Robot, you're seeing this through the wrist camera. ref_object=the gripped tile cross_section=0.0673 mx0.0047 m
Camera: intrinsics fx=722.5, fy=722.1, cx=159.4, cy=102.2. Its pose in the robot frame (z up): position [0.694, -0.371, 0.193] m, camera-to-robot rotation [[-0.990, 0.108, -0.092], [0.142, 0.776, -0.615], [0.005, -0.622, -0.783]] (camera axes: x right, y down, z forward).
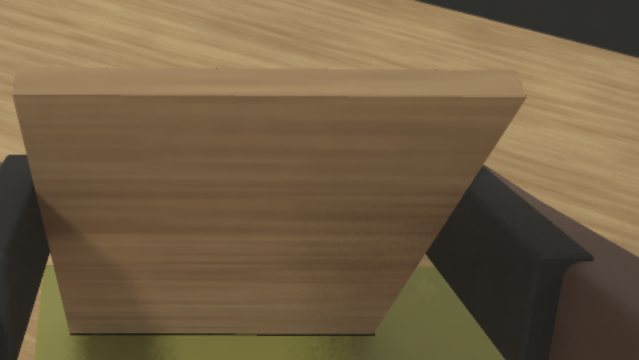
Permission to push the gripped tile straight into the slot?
Yes. It's lined up and straight, so slide it straight in.
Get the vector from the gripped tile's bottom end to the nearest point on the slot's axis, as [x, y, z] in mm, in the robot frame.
[-0.3, 0.0, 0.0]
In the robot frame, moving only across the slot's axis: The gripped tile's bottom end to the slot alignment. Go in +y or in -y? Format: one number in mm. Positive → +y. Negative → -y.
0
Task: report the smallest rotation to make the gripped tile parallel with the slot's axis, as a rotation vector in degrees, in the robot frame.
[0, 0, 0]
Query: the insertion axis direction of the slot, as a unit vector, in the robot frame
[0.00, 0.00, -1.00]
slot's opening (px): (222, 323)
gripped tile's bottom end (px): (220, 323)
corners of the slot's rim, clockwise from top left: (71, 312), (371, 313), (375, 335), (69, 335)
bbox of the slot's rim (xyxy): [69, 312, 375, 335]
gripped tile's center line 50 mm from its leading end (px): (242, 211)
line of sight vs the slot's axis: 22°
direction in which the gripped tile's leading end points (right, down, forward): [-0.01, 0.62, 0.78]
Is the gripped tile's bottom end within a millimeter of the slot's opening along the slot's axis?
yes
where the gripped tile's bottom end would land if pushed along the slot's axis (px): (220, 324)
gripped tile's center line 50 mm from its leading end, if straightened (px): (241, 211)
